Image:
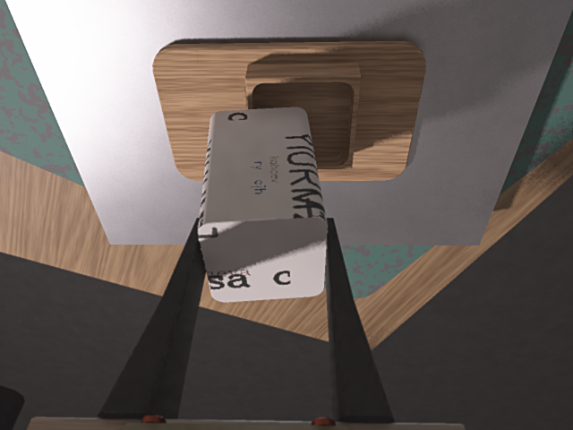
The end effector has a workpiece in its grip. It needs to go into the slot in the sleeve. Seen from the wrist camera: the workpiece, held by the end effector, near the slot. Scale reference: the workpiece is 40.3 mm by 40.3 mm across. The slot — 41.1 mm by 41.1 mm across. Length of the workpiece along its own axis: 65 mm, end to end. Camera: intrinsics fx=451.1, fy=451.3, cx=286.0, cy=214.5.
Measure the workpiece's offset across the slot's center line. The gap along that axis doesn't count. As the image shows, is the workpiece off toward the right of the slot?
No
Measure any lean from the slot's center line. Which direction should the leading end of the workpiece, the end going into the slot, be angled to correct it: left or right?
right
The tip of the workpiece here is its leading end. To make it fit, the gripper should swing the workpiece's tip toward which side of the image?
Right
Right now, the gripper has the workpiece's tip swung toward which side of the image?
Left
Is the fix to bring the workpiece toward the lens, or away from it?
Toward the lens, 11 mm.
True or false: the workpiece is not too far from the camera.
False
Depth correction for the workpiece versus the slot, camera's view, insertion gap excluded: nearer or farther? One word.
nearer
